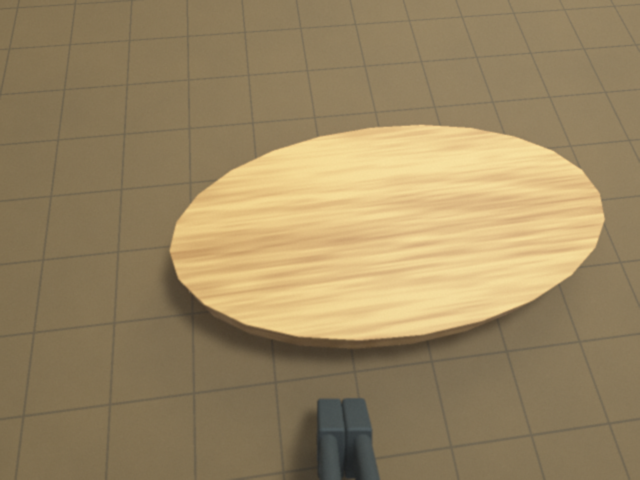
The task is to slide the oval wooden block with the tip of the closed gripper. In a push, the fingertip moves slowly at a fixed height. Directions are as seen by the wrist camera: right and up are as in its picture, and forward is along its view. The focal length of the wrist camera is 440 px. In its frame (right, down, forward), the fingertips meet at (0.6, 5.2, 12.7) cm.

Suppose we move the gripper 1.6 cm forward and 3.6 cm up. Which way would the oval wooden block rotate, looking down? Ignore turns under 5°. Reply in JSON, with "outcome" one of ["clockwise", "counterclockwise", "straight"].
{"outcome": "clockwise"}

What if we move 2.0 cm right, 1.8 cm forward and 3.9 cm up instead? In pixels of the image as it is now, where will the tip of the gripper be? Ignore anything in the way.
(397, 279)
